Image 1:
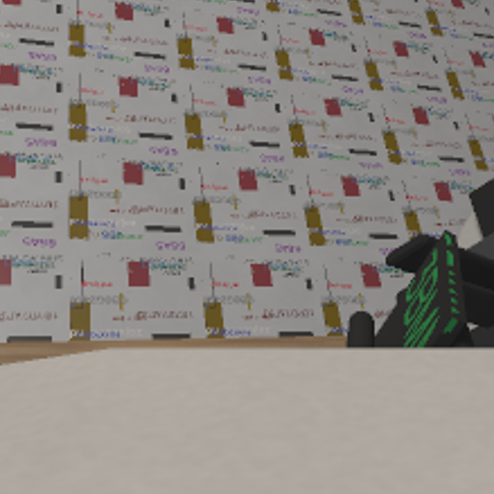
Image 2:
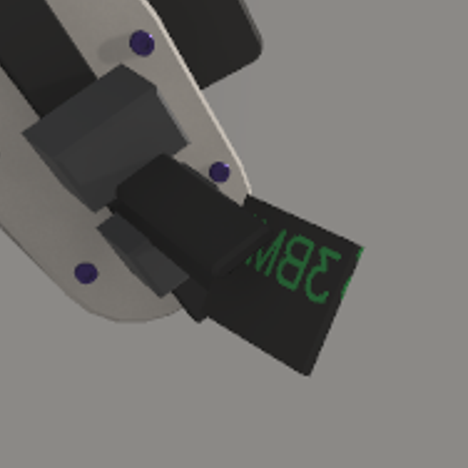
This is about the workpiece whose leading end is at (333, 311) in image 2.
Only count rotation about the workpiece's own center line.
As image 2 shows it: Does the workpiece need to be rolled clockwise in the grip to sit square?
Yes

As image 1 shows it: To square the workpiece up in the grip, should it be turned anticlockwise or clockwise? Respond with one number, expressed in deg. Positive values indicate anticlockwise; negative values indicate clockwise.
30

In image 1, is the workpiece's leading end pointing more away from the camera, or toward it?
Away

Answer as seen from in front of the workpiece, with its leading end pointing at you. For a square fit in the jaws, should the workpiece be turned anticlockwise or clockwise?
Clockwise

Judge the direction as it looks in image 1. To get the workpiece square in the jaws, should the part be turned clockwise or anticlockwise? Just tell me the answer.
Anticlockwise
